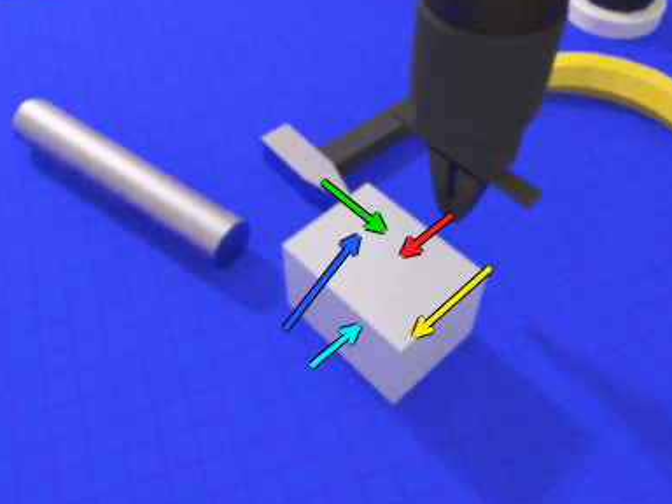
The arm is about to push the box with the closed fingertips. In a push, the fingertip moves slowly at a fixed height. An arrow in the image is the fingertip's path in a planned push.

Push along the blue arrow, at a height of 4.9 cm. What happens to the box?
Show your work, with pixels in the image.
The push goes from (285, 328) to (356, 237).
In the image, it goes mostly up.
The center of mass is at (380, 290). Projected to the push's height, it's at (381, 275).
The push's line passes left of the center of mass.
Pushing up, left of the center of mass, turns it clockwise.
Answer: It slides, and turns clockwise by about 35° (seen from above).
